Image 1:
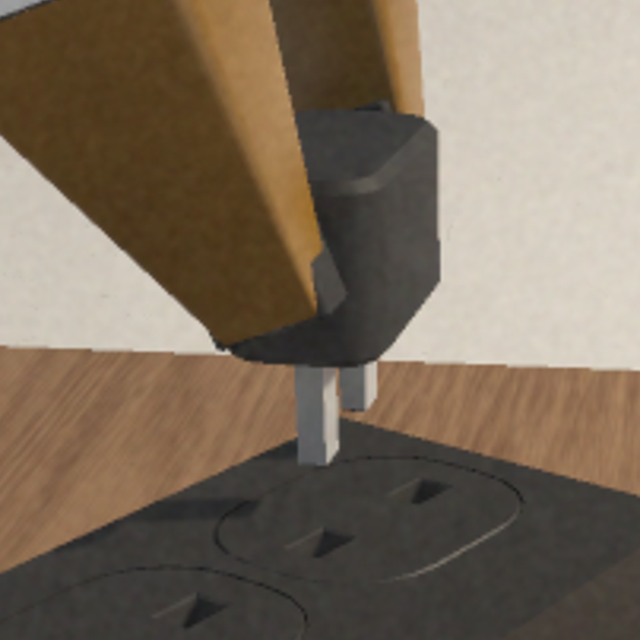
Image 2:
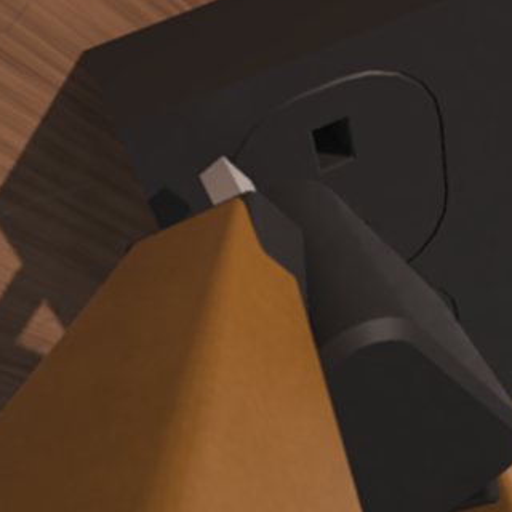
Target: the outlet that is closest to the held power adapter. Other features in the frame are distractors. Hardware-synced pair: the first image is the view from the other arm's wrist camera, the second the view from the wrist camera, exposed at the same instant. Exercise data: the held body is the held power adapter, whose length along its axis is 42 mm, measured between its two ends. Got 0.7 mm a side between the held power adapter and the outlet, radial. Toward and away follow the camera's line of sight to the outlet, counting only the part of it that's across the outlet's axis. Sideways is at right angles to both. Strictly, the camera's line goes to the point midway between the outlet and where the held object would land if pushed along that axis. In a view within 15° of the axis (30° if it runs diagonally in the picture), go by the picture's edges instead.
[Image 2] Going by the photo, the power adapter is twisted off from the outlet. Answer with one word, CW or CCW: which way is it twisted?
CCW
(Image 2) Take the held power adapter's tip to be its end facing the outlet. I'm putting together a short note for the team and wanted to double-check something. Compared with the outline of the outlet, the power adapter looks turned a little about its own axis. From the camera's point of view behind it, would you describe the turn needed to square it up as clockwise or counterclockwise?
Clockwise
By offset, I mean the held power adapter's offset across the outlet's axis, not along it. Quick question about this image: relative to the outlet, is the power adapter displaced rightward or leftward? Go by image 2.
It's displaced leftward.
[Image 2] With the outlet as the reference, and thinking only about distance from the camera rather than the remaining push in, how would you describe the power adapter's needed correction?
Further from the camera
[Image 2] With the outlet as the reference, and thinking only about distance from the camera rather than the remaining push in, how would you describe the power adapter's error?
Closer to the camera than the target
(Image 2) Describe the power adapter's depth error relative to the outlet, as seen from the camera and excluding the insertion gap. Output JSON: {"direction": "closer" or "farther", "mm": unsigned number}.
{"direction": "closer", "mm": 11.8}
